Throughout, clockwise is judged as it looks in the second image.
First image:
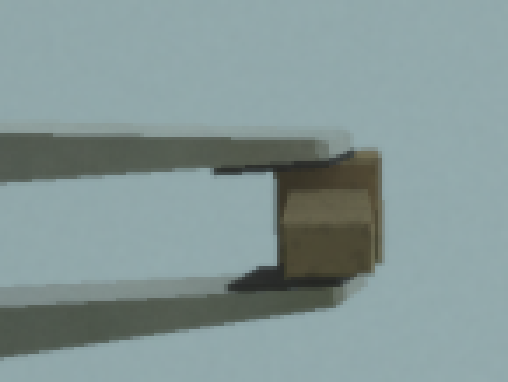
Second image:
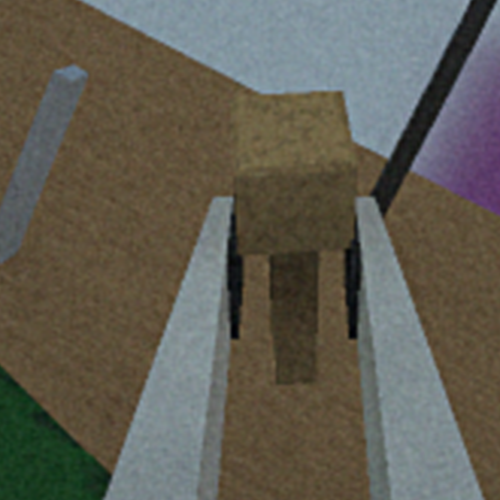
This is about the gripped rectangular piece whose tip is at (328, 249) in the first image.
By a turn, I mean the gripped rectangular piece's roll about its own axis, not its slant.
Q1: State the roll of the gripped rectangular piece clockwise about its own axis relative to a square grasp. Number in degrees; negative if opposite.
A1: -5
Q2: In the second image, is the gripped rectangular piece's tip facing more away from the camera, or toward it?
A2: Away
